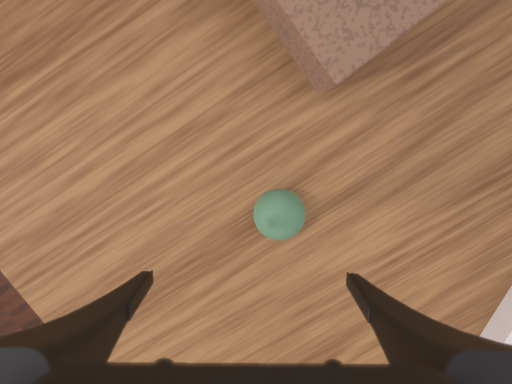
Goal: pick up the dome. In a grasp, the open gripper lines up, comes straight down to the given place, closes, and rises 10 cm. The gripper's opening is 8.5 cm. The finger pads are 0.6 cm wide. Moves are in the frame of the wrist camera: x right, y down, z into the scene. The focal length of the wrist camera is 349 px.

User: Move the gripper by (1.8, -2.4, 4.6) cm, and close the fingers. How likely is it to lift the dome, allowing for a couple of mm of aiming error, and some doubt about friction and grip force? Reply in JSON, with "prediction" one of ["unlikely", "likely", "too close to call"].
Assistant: {"prediction": "too close to call"}

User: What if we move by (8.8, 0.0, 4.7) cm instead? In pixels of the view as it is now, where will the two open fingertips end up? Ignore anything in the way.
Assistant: (330, 256) and (477, 258)

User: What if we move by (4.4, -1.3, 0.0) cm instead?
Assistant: (253, 246) and (445, 248)
